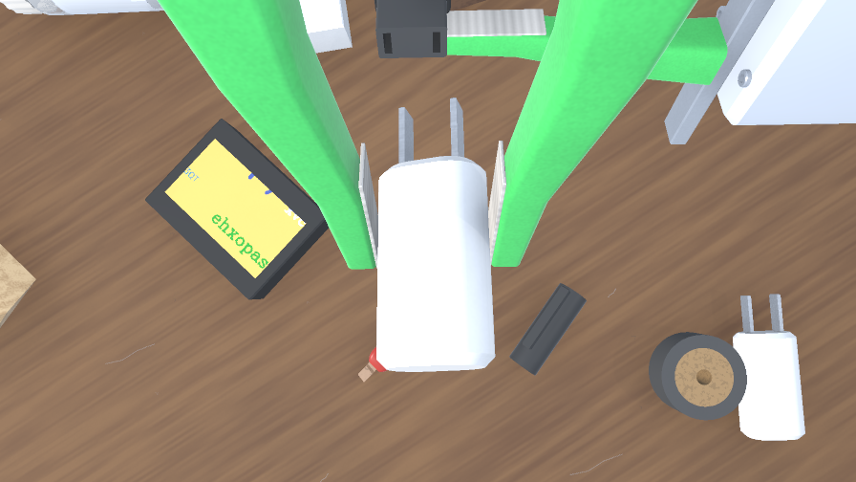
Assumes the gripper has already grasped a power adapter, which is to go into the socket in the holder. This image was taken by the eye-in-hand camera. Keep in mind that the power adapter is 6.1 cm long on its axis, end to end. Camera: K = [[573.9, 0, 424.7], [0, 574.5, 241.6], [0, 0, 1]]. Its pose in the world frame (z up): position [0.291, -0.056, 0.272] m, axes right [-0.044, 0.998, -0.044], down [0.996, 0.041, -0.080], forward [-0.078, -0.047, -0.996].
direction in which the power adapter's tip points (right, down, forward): [-0.01, -0.95, 0.30]
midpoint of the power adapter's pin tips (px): (430, 108)

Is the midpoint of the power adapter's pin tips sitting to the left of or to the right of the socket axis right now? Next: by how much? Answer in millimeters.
right, 4.6 mm

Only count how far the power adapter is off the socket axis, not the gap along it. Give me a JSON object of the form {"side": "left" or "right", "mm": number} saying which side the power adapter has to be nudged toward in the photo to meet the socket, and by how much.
{"side": "left", "mm": 4.6}

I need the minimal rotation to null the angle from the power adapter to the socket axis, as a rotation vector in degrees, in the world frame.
[1, -10, 0]

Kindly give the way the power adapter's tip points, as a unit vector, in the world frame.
[-0.97, -0.07, -0.22]

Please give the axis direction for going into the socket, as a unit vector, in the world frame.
[-0.92, -0.07, -0.39]
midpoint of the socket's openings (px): (412, 43)
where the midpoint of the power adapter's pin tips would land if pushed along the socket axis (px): (429, 41)

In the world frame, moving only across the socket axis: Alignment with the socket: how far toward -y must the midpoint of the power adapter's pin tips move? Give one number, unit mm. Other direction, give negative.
4.6

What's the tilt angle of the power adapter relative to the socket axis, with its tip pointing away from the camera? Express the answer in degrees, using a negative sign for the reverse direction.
-10.2

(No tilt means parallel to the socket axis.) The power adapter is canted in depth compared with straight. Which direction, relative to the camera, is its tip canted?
Toward the camera
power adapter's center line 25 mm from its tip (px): (432, 205)

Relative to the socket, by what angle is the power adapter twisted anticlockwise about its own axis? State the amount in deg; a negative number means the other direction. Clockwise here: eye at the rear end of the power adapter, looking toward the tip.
17.0

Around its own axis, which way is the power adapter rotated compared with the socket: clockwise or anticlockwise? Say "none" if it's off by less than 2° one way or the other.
anticlockwise
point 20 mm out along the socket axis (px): (411, 102)

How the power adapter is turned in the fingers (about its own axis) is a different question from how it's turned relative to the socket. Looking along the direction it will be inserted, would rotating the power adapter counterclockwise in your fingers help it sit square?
No

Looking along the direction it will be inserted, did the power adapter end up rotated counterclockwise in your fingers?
Yes
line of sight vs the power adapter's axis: 59.5°

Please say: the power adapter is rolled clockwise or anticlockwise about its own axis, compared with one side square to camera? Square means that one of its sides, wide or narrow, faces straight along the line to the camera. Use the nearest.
anticlockwise
